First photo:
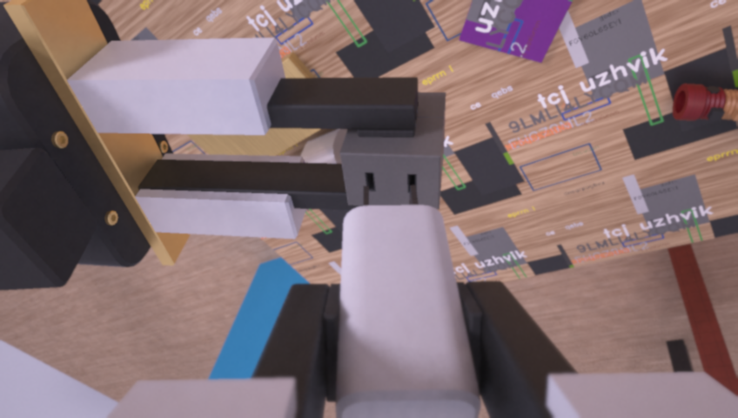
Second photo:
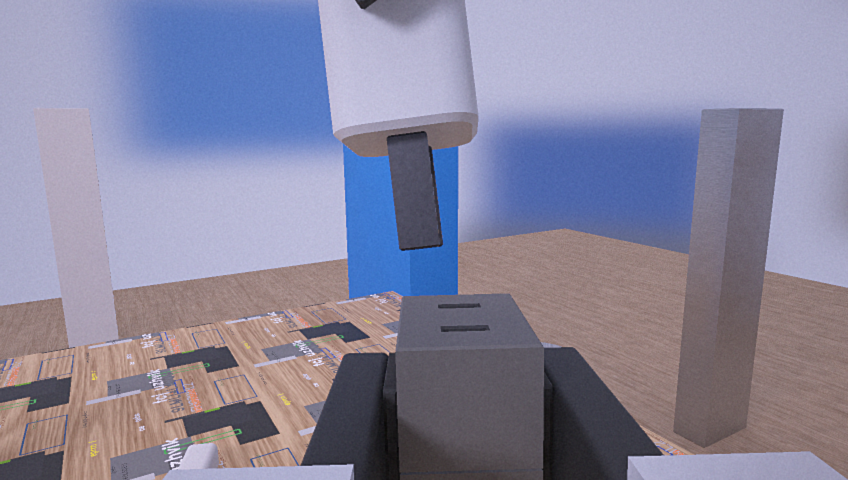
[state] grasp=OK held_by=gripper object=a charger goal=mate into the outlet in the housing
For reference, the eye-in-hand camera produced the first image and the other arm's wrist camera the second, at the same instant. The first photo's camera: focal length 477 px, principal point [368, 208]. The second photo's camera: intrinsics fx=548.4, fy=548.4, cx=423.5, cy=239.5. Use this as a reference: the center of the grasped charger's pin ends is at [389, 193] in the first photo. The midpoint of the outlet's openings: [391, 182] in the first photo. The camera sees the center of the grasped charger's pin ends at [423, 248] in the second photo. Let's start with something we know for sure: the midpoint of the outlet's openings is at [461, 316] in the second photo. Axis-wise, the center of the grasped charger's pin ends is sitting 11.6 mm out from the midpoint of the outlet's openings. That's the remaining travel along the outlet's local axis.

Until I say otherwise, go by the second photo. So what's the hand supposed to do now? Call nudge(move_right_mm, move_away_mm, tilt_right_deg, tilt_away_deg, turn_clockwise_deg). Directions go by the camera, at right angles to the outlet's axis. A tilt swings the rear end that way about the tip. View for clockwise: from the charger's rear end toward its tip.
nudge(6.3, -1.0, 5, -10, -4)
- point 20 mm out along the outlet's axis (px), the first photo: [382, 231]
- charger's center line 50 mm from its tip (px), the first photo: [400, 350]
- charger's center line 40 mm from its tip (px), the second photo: [395, 13]
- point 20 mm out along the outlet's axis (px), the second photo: [460, 198]
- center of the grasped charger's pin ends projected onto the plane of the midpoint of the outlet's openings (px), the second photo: [424, 315]
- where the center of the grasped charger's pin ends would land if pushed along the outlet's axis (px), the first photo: [394, 167]

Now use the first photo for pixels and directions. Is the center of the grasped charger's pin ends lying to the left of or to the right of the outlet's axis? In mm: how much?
0.0 mm

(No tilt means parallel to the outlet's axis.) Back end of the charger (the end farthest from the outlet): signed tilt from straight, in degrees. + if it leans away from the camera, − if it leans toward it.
-7°
